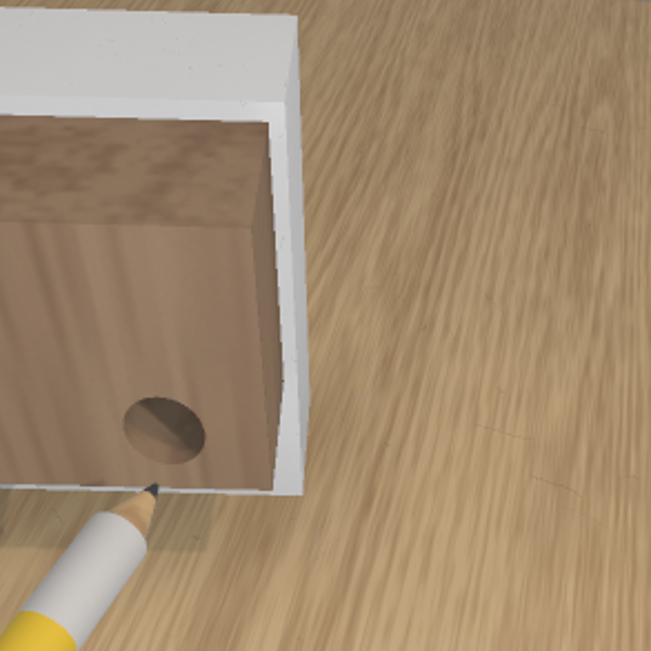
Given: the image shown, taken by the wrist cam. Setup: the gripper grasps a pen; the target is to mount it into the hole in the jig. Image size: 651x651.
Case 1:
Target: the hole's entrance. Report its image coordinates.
(164, 432)

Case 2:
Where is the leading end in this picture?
(156, 485)

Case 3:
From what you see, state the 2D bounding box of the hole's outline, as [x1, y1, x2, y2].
[123, 397, 205, 464]

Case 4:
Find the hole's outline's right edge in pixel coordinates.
(204, 443)

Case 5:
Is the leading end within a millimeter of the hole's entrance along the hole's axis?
no

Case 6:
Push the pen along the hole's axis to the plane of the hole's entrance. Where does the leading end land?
(168, 427)

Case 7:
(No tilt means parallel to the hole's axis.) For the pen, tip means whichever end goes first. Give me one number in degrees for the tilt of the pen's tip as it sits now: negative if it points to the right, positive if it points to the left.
-18°

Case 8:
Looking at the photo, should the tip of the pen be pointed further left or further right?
It should be pointed further left.

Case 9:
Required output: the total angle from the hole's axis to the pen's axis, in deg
19°
